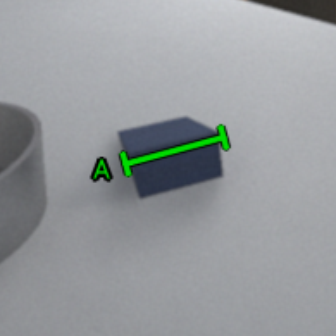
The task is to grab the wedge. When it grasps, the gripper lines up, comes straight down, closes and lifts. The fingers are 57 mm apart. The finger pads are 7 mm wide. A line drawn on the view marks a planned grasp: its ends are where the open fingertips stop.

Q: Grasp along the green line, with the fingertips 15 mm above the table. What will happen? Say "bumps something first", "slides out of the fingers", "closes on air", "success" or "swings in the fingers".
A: success
